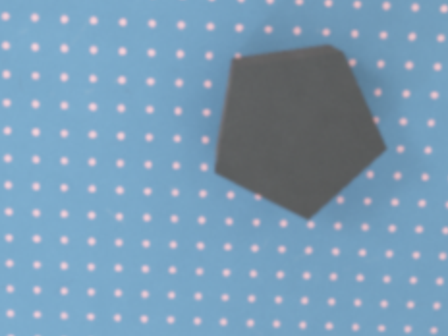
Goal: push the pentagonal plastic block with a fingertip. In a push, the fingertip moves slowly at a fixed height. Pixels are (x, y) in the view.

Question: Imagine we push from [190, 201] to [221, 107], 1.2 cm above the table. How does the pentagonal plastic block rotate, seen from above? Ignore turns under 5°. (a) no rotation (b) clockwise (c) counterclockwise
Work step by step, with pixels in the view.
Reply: In the view, it goes mostly up.
The center of mass is at [292, 124].
The push's line passes left of the center of mass.
Pushing up, left of the center of mass, turns it clockwise.
Answer: b
